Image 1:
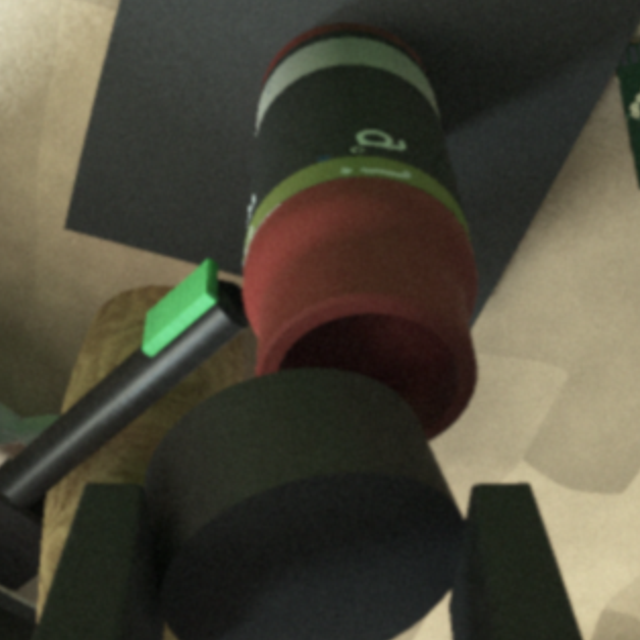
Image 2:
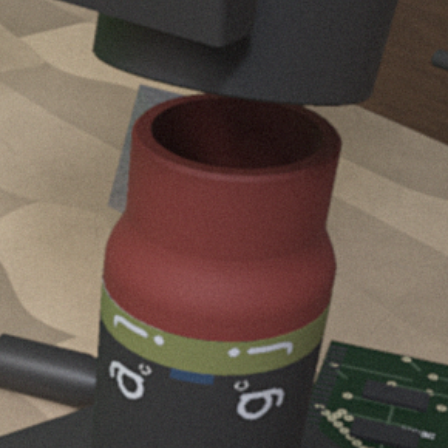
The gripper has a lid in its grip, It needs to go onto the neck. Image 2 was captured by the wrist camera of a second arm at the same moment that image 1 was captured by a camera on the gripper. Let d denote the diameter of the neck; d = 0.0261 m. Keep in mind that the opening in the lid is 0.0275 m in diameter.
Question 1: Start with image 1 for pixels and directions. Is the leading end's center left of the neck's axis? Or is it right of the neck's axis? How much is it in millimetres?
Left, 9.4 mm
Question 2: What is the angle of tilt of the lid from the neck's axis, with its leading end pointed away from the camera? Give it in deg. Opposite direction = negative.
1
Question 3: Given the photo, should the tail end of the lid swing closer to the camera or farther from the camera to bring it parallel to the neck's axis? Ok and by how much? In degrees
Farther, 1 degree
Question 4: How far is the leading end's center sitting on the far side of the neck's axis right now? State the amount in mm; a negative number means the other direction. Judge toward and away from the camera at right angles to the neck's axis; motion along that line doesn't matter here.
3.5
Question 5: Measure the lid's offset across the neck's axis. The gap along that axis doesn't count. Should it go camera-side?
Yes.
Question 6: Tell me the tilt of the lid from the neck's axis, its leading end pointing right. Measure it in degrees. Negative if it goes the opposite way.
-13
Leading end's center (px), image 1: (286, 478)
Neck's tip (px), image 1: (367, 385)
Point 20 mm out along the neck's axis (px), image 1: (376, 518)
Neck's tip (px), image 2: (236, 131)
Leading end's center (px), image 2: (229, 72)
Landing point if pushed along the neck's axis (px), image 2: (217, 164)
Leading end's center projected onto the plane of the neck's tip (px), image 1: (288, 408)
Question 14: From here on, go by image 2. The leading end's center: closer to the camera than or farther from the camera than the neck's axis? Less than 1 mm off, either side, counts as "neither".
Closer
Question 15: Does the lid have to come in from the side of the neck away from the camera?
No
